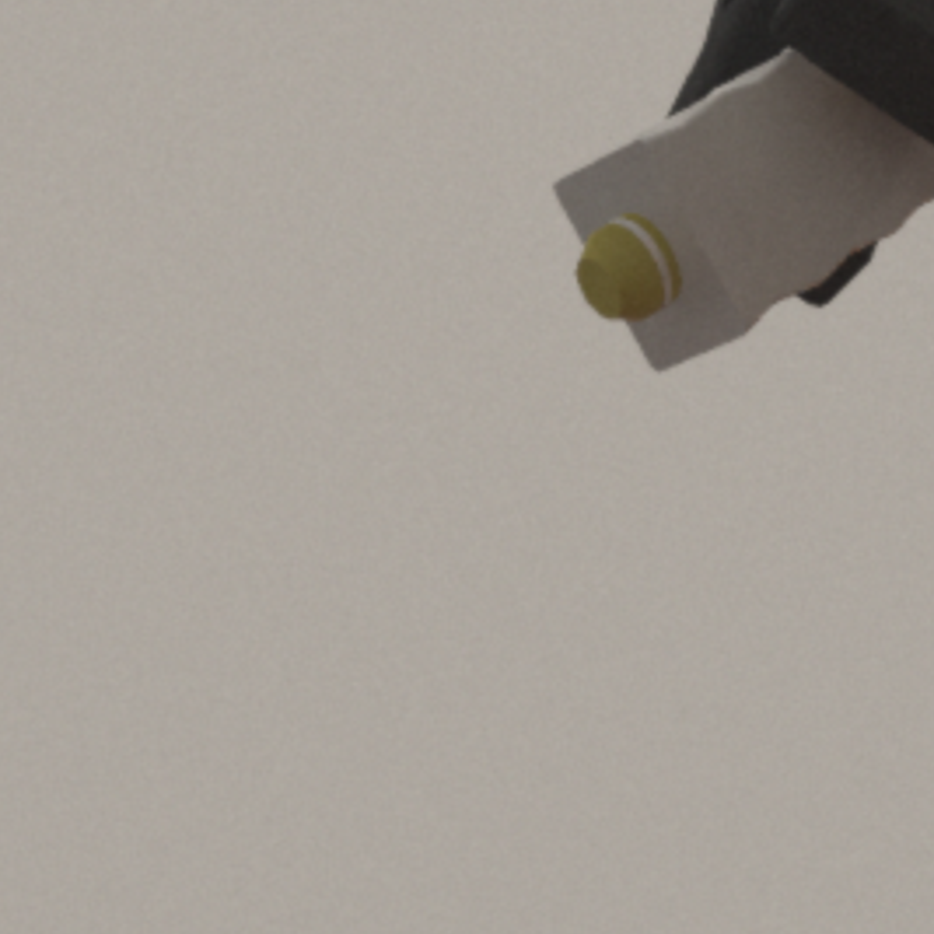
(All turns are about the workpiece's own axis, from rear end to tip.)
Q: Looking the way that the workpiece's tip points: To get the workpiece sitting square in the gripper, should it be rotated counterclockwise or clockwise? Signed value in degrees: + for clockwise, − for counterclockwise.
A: +16
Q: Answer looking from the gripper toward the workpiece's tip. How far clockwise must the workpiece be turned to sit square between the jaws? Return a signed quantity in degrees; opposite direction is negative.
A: +16
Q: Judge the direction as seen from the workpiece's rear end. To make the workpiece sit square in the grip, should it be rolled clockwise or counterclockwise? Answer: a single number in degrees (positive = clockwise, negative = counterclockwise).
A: +16
